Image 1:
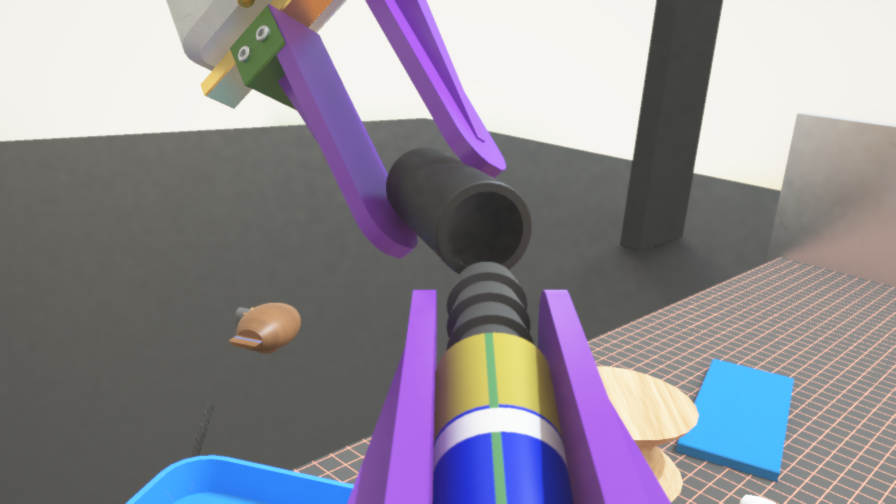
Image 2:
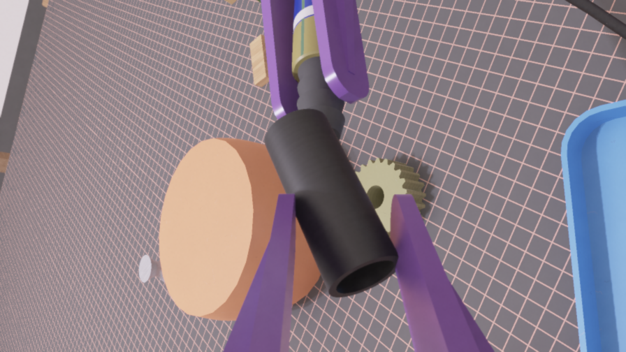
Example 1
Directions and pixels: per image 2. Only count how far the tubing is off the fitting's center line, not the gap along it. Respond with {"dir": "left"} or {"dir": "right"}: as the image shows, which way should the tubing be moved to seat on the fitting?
{"dir": "right"}
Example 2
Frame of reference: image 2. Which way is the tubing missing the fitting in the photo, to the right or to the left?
It's missing it to the left.
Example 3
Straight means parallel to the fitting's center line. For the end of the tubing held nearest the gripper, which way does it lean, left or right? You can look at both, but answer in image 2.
right
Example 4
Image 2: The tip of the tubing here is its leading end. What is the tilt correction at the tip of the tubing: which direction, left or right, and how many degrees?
Right, 22°
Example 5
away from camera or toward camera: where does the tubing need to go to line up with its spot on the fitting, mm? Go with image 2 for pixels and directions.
away from camera, 7.4 mm
